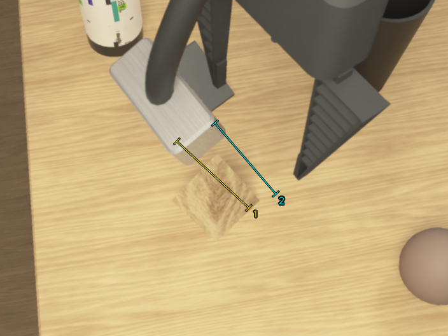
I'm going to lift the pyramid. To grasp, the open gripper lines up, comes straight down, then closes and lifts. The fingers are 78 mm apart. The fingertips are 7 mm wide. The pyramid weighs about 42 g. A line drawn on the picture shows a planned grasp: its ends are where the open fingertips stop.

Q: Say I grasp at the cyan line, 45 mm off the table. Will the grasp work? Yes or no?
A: No
